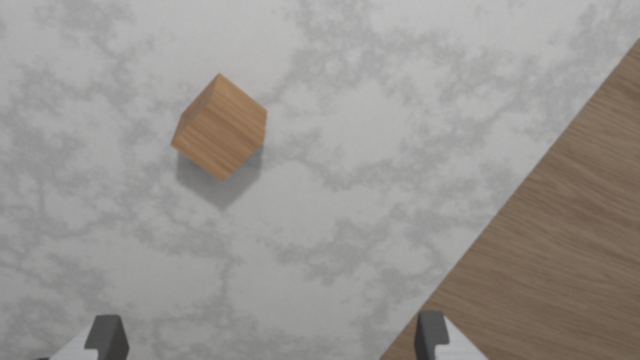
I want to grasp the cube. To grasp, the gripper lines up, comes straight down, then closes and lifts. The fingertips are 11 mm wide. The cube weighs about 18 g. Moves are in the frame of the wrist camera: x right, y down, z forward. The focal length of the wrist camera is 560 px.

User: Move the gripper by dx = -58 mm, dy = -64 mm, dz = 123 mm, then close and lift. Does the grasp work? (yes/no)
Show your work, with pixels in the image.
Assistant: Open fingertips: (94, 127) and (250, 126)
Their height above the table: 19 mm
Way in: a finger hits the cube at (250, 148).
Answer: no

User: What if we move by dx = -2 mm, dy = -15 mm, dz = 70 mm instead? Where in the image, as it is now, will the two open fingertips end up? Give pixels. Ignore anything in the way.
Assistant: (185, 242) and (380, 240)

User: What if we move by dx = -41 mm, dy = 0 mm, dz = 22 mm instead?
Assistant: (11, 311) and (264, 308)
